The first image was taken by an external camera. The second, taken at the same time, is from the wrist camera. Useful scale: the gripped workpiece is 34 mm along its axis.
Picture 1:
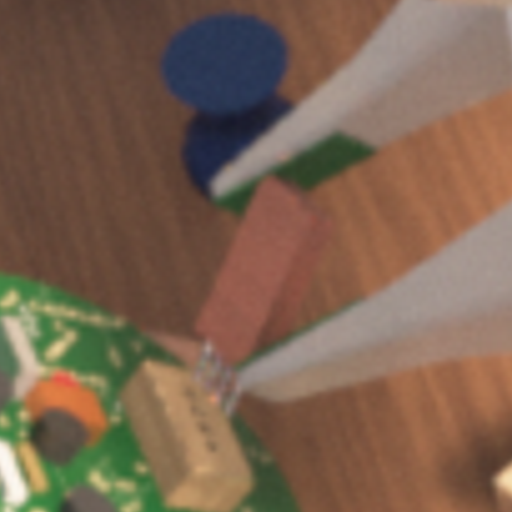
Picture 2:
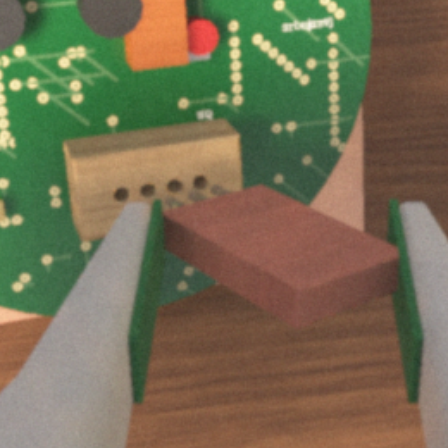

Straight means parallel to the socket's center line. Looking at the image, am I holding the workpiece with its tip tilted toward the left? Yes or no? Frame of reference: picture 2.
Yes
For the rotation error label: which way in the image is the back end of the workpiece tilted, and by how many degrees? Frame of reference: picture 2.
Right, 19°
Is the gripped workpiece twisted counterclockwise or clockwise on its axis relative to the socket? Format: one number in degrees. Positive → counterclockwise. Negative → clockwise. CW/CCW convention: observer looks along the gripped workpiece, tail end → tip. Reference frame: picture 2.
-2
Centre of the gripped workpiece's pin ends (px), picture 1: (211, 396)
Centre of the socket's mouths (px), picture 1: (201, 419)
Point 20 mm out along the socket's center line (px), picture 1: (272, 329)
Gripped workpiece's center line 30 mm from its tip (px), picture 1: (290, 219)
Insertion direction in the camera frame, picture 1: [-0.63, 0.60, 0.49]
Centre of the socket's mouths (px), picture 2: (161, 189)
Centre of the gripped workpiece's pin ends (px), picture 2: (180, 198)
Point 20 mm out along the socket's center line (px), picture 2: (199, 249)
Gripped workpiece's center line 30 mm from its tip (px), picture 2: (331, 277)
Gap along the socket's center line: 3 mm
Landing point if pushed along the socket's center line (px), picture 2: (174, 188)
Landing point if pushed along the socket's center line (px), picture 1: (198, 412)
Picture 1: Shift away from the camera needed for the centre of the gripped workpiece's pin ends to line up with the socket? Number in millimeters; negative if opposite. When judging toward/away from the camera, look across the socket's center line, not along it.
-1
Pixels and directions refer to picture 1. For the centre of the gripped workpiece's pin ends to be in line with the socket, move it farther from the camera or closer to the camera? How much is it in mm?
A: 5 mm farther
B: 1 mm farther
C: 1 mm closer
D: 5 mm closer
C
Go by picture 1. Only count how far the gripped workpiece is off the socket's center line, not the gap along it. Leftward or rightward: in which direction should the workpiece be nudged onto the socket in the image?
Rightward
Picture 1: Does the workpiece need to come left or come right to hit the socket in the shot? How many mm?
Right, 1 mm
